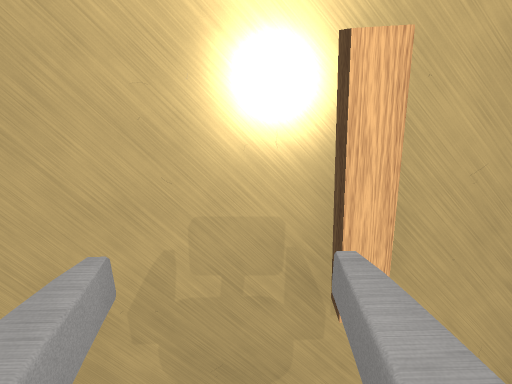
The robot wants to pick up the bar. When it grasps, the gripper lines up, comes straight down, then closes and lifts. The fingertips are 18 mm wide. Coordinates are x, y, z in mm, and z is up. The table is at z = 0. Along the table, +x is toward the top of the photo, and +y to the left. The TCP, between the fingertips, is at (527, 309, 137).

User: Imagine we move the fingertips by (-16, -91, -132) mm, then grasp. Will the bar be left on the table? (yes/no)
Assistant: no

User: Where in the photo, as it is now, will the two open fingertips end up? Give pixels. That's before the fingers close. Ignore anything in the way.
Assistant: (311, 182) and (418, 180)

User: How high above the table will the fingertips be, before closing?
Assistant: 4 mm

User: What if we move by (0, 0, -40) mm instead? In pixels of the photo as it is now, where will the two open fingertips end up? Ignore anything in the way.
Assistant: (144, 222) and (313, 219)

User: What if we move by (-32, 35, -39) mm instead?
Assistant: (77, 285) and (237, 281)

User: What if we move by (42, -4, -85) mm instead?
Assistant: (166, 111) and (312, 108)

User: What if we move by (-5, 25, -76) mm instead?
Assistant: (116, 201) and (256, 198)
